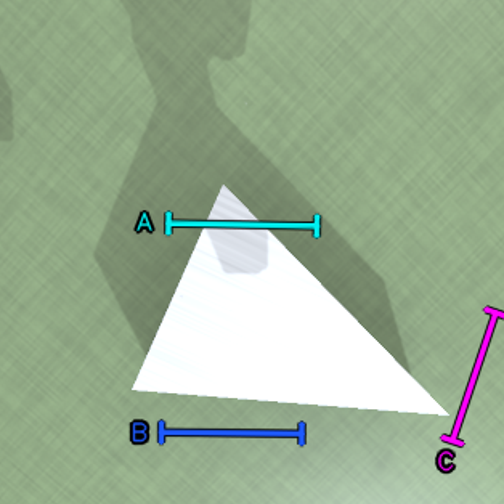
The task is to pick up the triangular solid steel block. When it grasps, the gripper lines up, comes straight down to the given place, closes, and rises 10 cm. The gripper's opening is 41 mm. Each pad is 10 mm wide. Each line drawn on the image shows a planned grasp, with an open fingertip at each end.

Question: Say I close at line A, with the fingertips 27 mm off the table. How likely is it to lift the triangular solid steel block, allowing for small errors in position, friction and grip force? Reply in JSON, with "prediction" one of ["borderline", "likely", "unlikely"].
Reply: {"prediction": "unlikely"}
